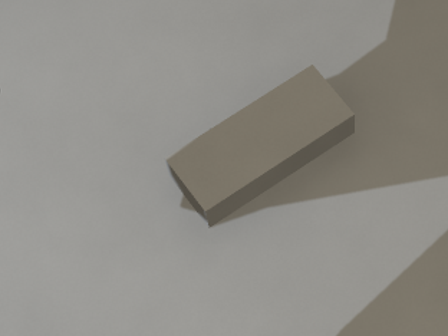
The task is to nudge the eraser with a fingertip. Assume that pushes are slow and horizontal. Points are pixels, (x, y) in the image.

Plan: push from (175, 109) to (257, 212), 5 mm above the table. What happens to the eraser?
It slides, and turns counterclockwise by about 60° (seen from above).

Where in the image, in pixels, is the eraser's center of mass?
(261, 145)

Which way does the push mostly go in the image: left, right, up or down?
down
